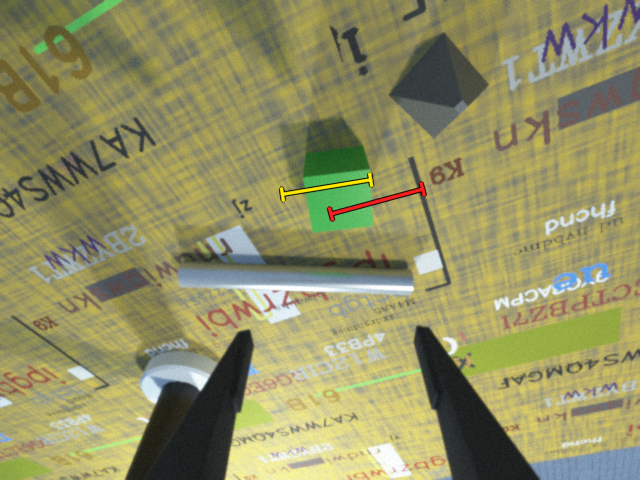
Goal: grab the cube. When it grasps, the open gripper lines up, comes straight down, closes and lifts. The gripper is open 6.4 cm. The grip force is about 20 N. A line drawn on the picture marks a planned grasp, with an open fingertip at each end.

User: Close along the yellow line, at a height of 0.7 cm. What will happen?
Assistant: It's held firmly, and lifts cleanly.
